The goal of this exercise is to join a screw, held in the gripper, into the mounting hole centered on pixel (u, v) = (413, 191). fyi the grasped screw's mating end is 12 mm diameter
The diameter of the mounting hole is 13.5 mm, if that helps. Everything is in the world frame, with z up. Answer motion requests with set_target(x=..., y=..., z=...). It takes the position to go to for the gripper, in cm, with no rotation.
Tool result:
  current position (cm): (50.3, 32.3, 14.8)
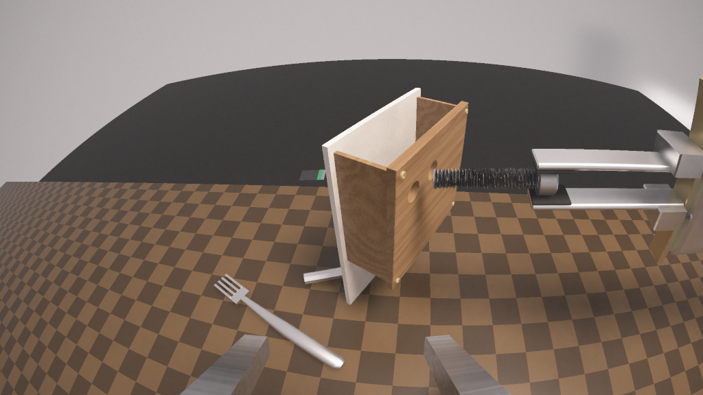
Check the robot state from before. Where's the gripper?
(50.3, 32.3, 14.8)
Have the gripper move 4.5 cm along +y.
set_target(x=50.3, y=36.8, z=14.8)
